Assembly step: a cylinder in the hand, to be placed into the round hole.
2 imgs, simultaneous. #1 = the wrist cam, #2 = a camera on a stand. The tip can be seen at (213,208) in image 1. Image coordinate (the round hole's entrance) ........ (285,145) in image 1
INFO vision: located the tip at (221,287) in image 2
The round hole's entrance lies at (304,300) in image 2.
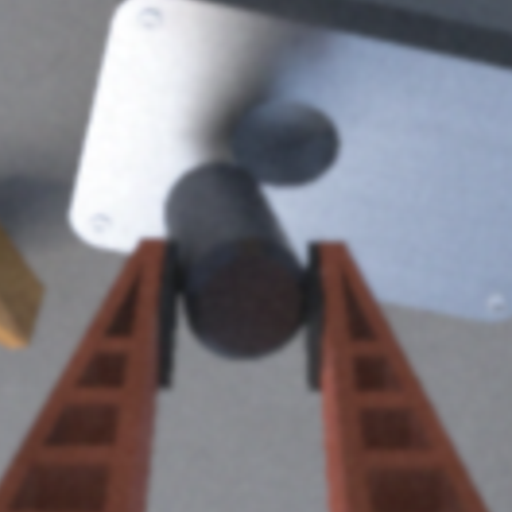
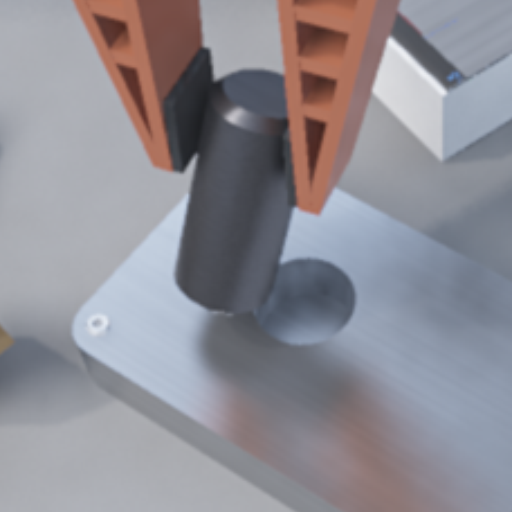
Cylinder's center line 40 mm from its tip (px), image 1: (247,297)
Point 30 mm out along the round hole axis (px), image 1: (289,260)
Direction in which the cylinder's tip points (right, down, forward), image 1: [-0.15, -0.15, 0.98]
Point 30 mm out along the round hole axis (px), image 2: (291,204)
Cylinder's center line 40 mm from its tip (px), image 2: (263,106)
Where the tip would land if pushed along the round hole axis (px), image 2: (227,313)
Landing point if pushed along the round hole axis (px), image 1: (215,178)
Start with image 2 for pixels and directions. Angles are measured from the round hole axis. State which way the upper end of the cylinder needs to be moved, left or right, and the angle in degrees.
Left, 18.8 degrees
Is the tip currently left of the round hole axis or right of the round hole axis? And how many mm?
Left, 14.7 mm
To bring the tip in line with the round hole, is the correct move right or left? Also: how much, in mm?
Right, 14.7 mm
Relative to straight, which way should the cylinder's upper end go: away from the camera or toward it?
Its upper end should go toward the camera.
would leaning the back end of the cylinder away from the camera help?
no
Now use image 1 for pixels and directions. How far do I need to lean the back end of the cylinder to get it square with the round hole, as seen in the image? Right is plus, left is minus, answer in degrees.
-8.8°
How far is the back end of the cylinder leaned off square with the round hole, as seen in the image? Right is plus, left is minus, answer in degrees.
8.8°
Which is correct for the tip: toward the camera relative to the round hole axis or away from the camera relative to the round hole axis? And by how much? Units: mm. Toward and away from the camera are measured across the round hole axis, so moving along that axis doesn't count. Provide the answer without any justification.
Away, 7.6 mm
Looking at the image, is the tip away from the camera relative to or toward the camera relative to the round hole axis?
Away
